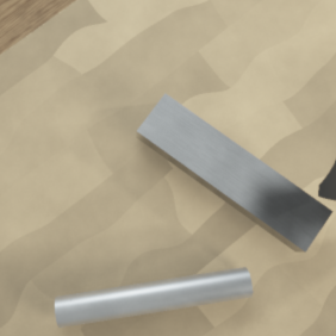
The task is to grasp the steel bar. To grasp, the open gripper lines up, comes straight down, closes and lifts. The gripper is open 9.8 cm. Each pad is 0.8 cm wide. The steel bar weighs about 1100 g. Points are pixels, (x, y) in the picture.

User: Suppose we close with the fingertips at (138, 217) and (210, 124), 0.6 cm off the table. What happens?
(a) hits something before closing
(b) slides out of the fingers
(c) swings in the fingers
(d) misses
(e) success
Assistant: c
